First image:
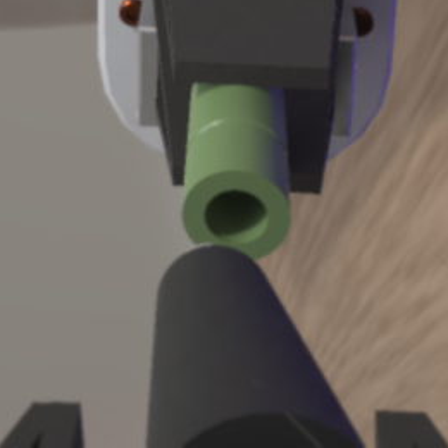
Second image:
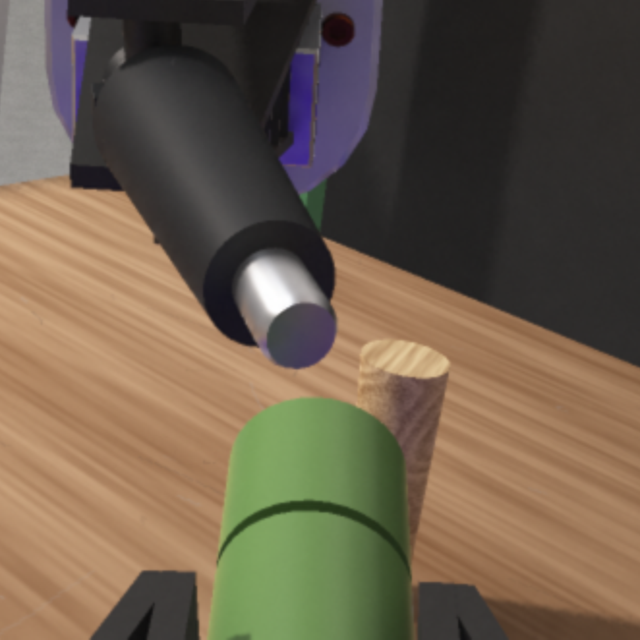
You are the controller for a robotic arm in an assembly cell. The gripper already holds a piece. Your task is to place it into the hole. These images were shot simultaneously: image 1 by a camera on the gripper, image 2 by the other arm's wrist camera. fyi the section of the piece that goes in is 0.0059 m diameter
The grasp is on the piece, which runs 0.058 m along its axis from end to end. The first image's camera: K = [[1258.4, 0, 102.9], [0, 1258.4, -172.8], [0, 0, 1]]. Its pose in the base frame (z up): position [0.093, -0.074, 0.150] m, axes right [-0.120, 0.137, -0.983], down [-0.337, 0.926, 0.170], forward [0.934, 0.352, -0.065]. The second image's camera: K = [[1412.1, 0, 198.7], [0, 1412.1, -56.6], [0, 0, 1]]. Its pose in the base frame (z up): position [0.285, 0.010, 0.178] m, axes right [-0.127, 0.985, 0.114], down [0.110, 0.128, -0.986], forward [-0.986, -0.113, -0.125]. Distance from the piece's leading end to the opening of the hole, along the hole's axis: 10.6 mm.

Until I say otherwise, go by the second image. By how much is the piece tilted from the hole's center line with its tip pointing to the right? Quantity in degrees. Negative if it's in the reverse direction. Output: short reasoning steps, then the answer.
Tip at (301, 335)
50 mm back along its center line: (161, 105)
If it were straight, that would be at (319, 49)
The difference has a component of 154.2 px to the left
At about 9.64 px/mm, that's 154.2 / 9.64 = 16.0 mm
Its tail end leans asin(16.0 / 50) = 19° that way, so its tip points to the right
Answer: 19

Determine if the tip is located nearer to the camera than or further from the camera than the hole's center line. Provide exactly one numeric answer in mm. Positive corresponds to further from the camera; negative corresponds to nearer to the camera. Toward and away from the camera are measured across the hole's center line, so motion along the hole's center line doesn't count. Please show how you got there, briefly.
The second image: tip at (301, 335), hole at (317, 471)
The first image: tip at (207, 271), hole at (236, 216)
Let g be the gap along the axis, d the offset away from the second image's camera, and s the offset to the right in the second image
s ≈ -1.5 mm
In the second image it looks 8.8 mm out along the axis: 0.64 g - 0.77 d - 0.01 s = 8.8
In the first image it looks -2.7 mm across the axis (right is positive): 1.0 d + 0.04 s = -2.7
Solving: g = 10.6 mm, d = -2.6 mm
Answer: -2.6

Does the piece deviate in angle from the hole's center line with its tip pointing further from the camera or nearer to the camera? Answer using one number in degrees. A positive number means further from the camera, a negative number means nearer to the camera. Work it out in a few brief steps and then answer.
Tip at (301, 335)
50 mm back along its center line: (161, 105)
If it were straight, that would be at (319, 49)
The difference has a component of 53.7 px further from the camera
At about 8.79 px/mm, that's 53.7 / 8.79 = 6.1 mm
Its tail end leans asin(6.1 / 50) = 7° that way, so its tip points nearer to the camera
Answer: -7

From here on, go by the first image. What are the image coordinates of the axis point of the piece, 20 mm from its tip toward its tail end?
(227, 359)

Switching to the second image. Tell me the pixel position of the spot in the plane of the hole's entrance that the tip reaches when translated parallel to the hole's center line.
(295, 435)

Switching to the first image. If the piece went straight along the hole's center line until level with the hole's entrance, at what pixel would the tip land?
(210, 204)

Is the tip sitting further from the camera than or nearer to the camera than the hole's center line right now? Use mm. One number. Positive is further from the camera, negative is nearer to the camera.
-1.4
